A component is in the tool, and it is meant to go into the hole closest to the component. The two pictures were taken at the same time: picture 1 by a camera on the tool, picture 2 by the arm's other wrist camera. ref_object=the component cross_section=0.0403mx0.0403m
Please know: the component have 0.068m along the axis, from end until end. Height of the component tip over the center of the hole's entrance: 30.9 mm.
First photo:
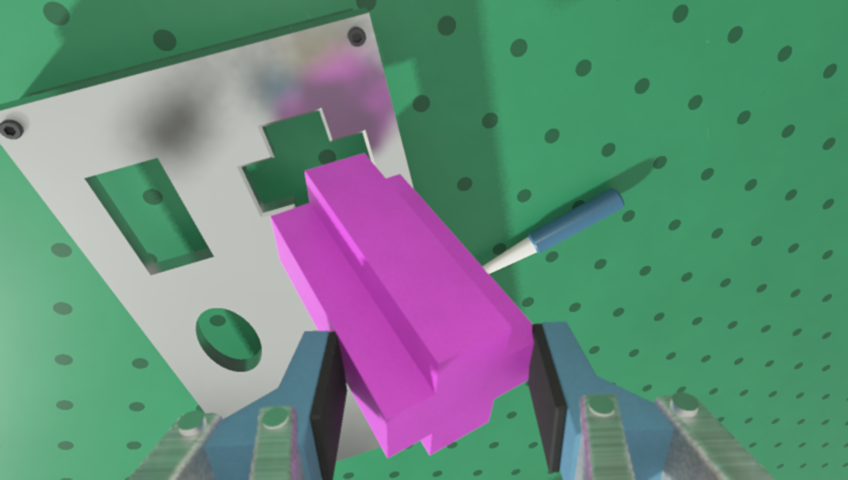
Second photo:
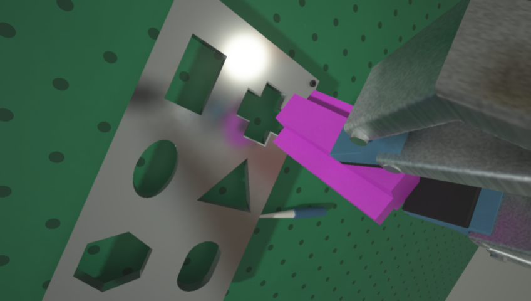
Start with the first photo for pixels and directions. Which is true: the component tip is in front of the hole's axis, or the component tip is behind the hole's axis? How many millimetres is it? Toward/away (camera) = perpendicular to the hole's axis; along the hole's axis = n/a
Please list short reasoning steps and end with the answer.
The first photo: leading end at [340, 216], hole at [311, 175]
The second photo: leading end at [299, 122], hole at [266, 114]
Let g be the gap along the axis, d the offset away from the first photo's camera, and s the offset to the right in the first photo
s ≈ 7.2 mm
In the first photo it looks 12.8 mm out along the axis: 0.47 g + 0.88 d - 0.04 s = 12.8
In the second photo it looks 21.5 mm out along the axis: 0.5 g - 0.42 d + 0.76 s = 21.5
Solving: g = 30.8 mm, d = -1.6 mm
=> in front, 1.6 mm
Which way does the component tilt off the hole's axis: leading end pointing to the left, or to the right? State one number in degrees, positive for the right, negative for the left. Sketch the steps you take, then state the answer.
Leading end at [340, 216]
50 mm back along its center line: [425, 337]
If it were straight, that would be at [361, 334]
The difference has a component of 66.1 px to the right
At about 4.27 px/mm, that's 66.1 / 4.27 = 15.5 mm
Its rear end leans asin(15.5 / 50) = 18° that way, so its leading end points to the left
=> -18
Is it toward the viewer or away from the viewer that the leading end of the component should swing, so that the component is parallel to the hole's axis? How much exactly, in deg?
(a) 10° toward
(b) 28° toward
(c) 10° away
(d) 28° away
c
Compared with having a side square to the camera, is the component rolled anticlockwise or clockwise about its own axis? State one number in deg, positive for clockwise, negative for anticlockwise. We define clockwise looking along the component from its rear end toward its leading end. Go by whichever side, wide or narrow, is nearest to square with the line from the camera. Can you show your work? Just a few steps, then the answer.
Across its leading end, its midline runs from [275, 238] to [400, 196]
Square to the camera, that would run from [283, 255] to [396, 178]
So it's rolled about 21° clockwise
=> 21
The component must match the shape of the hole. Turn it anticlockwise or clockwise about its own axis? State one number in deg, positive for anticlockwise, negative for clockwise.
10
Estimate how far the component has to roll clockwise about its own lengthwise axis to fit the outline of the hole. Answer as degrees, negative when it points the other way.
-10
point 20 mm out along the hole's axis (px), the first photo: [315, 205]
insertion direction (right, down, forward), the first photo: [-0.23, -0.56, 0.79]
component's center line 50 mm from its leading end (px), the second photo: [369, 164]
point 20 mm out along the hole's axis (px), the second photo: [281, 117]
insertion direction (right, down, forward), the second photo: [-0.49, -0.21, 0.85]
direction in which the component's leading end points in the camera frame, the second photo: [-0.58, -0.49, 0.65]
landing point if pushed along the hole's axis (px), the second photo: [274, 118]
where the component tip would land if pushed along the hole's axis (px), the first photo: [332, 168]
